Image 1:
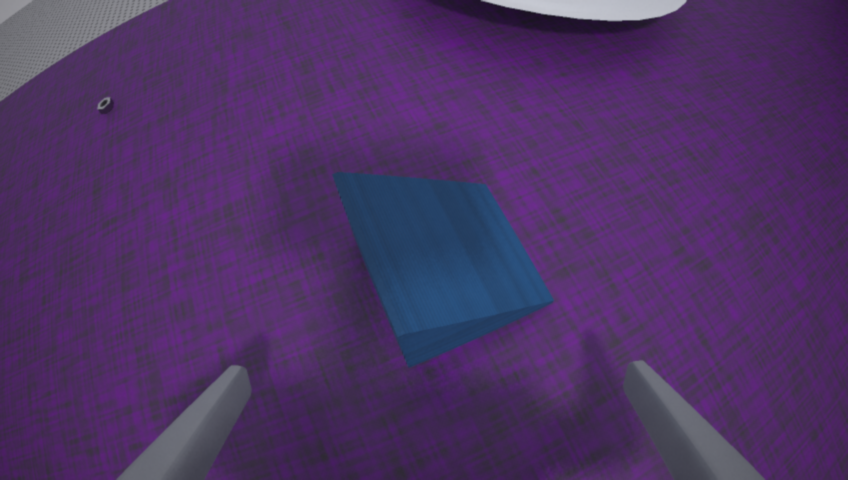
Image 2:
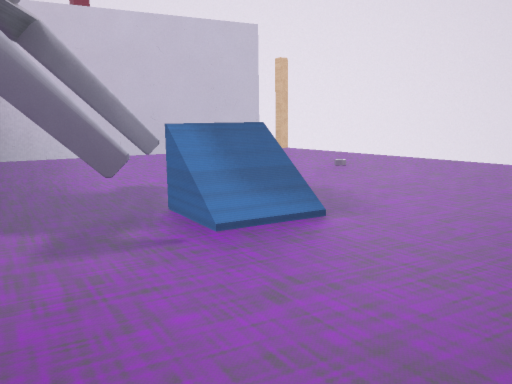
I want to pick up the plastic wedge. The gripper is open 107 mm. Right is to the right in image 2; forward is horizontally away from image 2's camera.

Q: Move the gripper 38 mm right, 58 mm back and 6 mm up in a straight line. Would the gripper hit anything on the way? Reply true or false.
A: true
